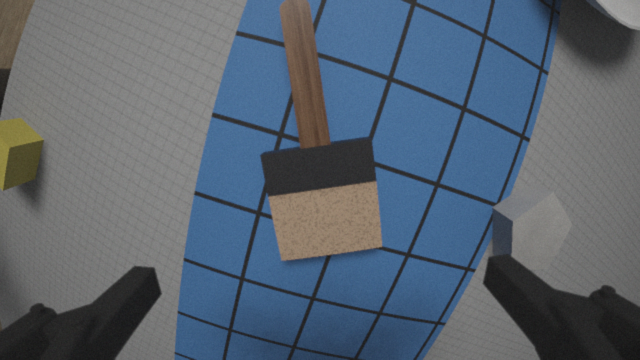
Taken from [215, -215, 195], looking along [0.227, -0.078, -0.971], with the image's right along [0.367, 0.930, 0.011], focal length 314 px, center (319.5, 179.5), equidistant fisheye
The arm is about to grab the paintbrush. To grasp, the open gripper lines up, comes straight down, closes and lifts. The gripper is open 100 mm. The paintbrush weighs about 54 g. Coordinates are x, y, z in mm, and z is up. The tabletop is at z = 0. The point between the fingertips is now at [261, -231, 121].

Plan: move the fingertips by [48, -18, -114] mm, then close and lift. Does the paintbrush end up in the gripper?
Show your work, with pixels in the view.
Open fingertips: [247, 258] and [392, 253]
Their height above the table: 6 mm
Way in: clear.
The fingers overlap it by 6 mm from their tips.
They meet a corner or a slope.
That's too steep for friction to hold.
Answer: No.

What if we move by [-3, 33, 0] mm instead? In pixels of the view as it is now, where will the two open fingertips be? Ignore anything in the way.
[247, 242] and [564, 221]

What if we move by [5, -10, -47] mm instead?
[192, 241] and [416, 235]

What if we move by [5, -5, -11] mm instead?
[167, 280] and [459, 273]

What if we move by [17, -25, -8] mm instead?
[143, 320] and [415, 323]
